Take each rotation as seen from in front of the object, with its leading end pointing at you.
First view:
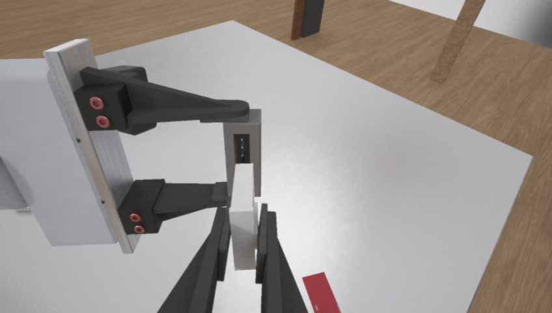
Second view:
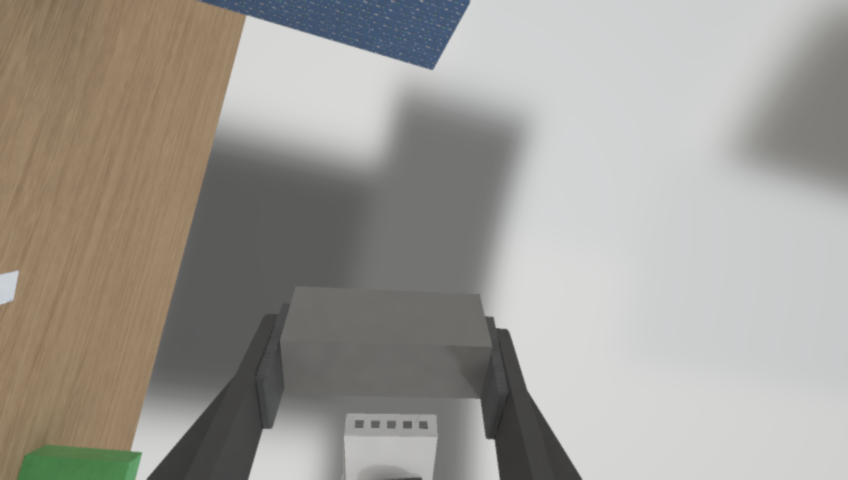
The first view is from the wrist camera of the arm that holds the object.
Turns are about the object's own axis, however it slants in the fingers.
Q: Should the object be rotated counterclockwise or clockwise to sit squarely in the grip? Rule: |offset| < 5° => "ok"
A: counterclockwise

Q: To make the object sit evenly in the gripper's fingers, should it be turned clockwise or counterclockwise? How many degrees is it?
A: counterclockwise, 7°

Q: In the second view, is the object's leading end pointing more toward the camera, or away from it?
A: toward
